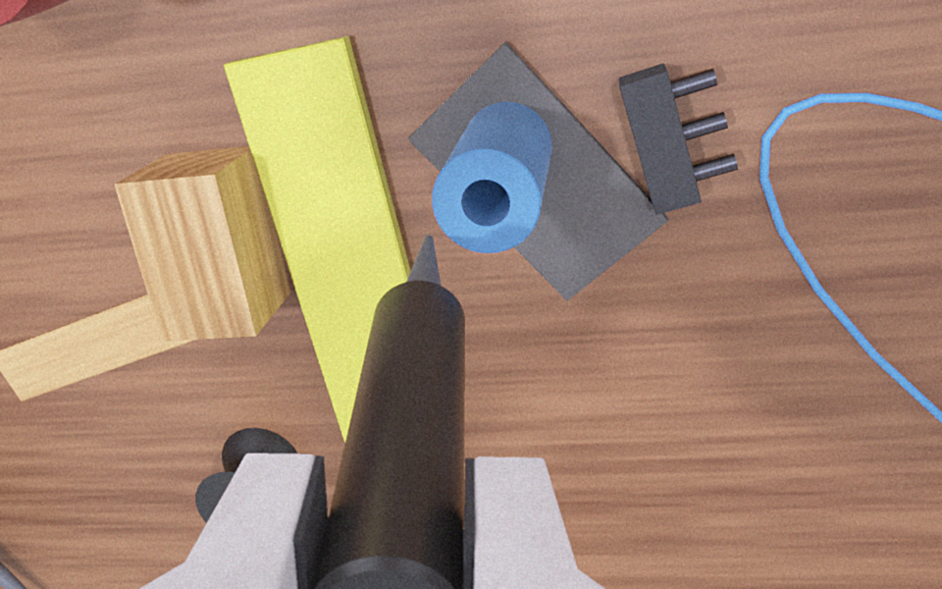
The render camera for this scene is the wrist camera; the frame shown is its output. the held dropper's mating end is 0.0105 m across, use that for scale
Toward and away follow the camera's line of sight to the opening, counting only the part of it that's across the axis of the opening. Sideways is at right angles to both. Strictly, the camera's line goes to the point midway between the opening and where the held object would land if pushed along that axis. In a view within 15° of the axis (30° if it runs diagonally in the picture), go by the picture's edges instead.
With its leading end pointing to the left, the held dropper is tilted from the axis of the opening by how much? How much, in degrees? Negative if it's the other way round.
+8
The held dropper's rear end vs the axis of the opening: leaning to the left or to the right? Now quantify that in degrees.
Right, 8 deg
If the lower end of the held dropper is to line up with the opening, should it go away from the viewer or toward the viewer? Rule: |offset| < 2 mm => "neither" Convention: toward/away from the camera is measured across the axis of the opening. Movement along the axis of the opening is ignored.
Toward
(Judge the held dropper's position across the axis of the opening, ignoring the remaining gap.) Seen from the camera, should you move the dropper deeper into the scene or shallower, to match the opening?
Shallower
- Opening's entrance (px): (485, 203)
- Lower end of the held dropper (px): (428, 239)
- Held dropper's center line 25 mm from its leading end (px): (423, 283)
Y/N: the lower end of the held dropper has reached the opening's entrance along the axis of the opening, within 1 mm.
Yes
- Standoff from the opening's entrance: 0.3 mm
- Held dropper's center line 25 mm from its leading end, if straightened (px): (407, 281)
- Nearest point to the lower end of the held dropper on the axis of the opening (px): (485, 203)
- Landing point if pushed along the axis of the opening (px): (429, 238)
